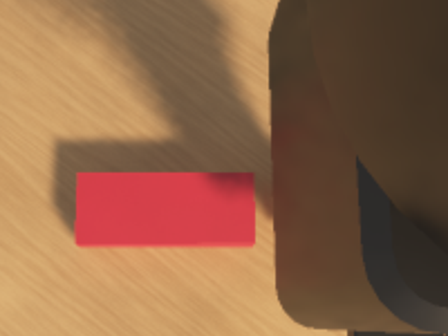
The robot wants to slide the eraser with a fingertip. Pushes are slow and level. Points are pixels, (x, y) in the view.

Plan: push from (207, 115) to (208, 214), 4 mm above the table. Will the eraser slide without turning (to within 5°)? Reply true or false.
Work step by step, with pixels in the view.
In the view, it goes mostly down.
The center of mass is at (165, 210).
The push's line passes right of the center of mass.
Pushing down, right of the center of mass, turns it clockwise.
Answer: false
